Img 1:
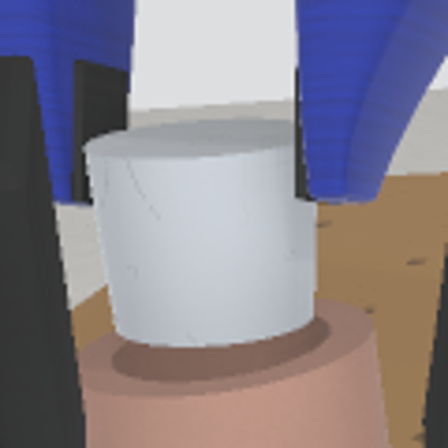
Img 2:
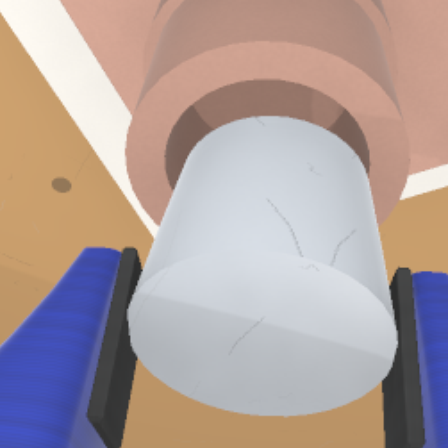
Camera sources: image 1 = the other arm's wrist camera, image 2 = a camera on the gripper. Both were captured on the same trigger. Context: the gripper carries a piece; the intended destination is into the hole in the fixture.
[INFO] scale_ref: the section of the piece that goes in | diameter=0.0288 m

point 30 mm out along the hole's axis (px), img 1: (185, 123)
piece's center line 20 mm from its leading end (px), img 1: (203, 172)
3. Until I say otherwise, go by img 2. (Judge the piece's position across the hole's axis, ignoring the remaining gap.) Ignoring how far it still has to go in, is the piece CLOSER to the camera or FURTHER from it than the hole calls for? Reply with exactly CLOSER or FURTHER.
FURTHER
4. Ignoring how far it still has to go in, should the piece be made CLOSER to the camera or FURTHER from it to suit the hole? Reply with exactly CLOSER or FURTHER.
CLOSER
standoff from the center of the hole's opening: 0.3 cm
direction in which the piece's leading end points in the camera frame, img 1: [0.07, 0.95, 0.29]
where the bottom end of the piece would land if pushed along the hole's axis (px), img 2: (274, 177)
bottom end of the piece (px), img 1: (214, 319)
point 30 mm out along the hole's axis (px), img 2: (261, 342)
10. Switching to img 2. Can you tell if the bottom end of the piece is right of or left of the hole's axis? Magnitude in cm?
right, 0.1 cm
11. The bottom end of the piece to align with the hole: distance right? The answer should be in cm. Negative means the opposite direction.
-0.1
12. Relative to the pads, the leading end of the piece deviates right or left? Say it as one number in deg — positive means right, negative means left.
1
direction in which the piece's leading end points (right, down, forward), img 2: [0.08, -0.57, 0.82]
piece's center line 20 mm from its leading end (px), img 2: (263, 308)
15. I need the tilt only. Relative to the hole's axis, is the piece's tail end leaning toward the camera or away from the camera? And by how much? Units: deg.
away, 4°
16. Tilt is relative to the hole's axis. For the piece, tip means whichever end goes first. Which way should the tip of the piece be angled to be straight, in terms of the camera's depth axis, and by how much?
Away from the camera, 4°
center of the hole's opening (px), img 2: (266, 167)
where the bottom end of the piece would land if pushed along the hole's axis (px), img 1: (217, 339)
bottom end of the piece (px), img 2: (274, 190)
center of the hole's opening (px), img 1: (220, 344)
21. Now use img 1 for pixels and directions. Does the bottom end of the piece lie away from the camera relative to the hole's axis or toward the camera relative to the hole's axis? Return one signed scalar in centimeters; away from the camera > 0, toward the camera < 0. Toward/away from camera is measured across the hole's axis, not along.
0.2
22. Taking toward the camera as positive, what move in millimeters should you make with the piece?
2 mm
